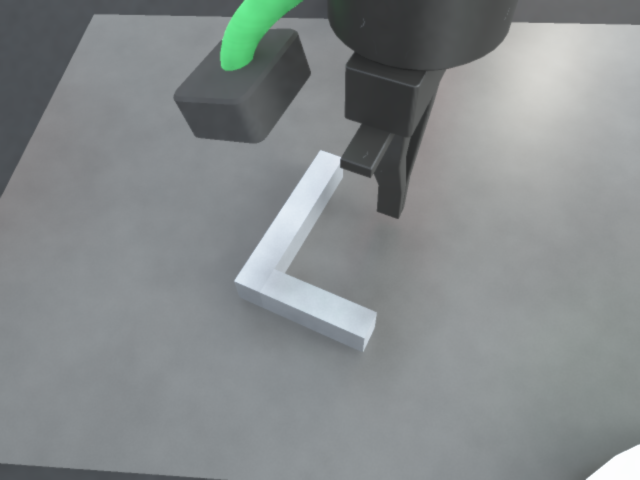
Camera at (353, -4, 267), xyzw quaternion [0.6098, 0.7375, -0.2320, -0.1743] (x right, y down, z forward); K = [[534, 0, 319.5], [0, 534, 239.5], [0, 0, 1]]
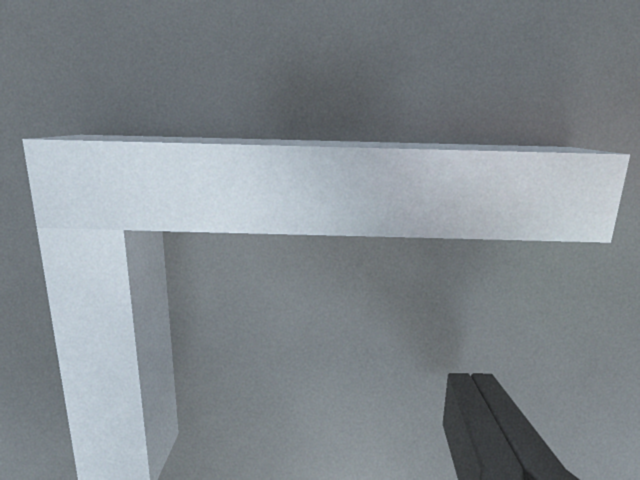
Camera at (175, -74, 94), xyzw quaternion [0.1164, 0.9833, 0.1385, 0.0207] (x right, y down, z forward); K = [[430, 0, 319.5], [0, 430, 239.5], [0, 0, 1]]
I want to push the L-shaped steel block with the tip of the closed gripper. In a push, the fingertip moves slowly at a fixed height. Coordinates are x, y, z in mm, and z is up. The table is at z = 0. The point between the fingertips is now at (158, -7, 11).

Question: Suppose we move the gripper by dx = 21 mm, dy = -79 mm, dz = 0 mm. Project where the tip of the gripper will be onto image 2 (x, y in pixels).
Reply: (286, 56)

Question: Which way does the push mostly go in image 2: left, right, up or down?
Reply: up

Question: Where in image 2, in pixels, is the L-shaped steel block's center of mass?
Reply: (244, 249)

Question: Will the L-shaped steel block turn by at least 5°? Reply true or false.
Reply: true
